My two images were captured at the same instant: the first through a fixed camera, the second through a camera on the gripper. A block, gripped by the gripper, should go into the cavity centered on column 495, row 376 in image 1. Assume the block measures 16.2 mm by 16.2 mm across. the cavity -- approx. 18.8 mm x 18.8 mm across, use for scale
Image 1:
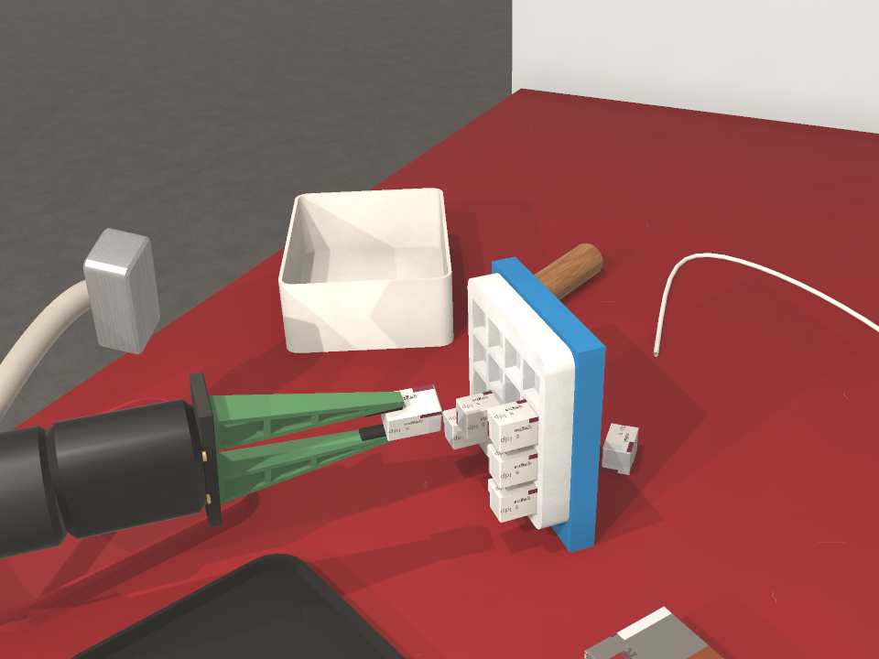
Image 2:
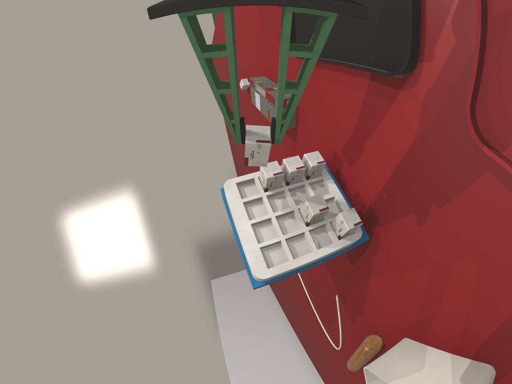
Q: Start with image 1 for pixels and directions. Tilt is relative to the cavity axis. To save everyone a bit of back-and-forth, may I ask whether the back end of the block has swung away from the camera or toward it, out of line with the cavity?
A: Away
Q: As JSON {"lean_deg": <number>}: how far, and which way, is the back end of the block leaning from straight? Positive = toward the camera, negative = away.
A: {"lean_deg": -5}
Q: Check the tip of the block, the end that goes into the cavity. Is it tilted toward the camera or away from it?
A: Toward the camera
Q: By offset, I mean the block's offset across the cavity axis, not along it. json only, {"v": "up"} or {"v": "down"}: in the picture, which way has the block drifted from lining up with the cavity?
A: {"v": "down"}
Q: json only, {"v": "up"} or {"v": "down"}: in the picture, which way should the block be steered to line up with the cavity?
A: {"v": "up"}
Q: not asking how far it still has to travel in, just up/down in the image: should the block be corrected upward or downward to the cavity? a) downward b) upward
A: b
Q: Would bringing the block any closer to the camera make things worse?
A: Yes
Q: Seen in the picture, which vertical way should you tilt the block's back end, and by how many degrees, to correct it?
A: Down, 2°
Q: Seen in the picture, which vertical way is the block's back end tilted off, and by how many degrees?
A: Up, 2°
